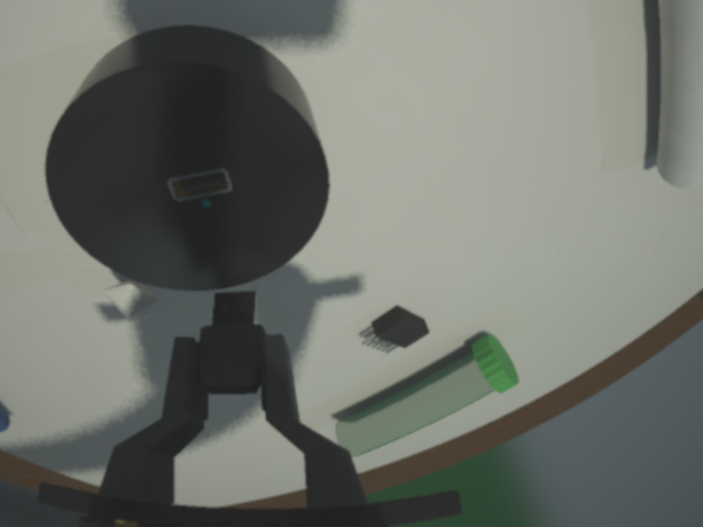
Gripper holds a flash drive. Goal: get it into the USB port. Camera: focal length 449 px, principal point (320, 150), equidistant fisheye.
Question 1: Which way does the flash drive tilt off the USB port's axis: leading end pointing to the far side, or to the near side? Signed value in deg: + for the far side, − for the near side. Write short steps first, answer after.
If it were straight, the flash drive would be seen about 52° from end-on
It's seen about 56° from end-on
Its rear end leans 56 - 52 = 4° to the far side, so its leading end points to the near side
So: -4
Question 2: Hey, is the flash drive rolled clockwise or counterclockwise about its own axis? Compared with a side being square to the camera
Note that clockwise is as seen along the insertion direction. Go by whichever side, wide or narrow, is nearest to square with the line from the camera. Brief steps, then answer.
Across its leading end, its midline runs from (216, 296) to (257, 294)
Square to the camera, that would run from (215, 293) to (258, 297)
So it's rolled about 15° counterclockwise
So: counterclockwise
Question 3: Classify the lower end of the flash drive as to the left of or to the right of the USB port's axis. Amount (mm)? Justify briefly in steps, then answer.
Leading end at (237, 295), USB port at (199, 185)
Gap along the axis ≈ 2.7 mm
Pushed straight in, it lands at (236, 288)
Its miss has a component of 37.2 px right
Scale that way ≈ 3.88 px/mm
Offset = 37.2 / 3.88 = 9.6 mm
So: 9.6 mm right
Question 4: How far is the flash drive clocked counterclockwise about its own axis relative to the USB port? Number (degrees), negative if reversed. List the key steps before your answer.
Across its leading end, its midline runs from (216, 296) to (257, 294)
Matched to the USB port, that would run from (216, 296) to (257, 293)
So it's rolled about 2° clockwise
So: -2
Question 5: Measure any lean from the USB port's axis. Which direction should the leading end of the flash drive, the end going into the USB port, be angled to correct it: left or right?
left
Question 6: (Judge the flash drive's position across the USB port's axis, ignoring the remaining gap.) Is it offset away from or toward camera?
Away
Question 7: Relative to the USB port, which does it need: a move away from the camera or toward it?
toward
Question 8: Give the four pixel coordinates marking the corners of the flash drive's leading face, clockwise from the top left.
(214, 291), (256, 289), (259, 298), (218, 300)
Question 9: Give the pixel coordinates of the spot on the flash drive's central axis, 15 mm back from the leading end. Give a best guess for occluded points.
(233, 341)
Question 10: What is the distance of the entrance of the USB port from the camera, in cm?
10.4 cm
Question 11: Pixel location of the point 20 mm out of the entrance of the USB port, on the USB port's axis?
(195, 248)
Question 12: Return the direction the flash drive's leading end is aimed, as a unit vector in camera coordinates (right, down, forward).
[-0.05, -0.60, 0.80]
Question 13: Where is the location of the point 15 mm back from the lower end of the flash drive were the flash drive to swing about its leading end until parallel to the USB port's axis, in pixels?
(239, 340)
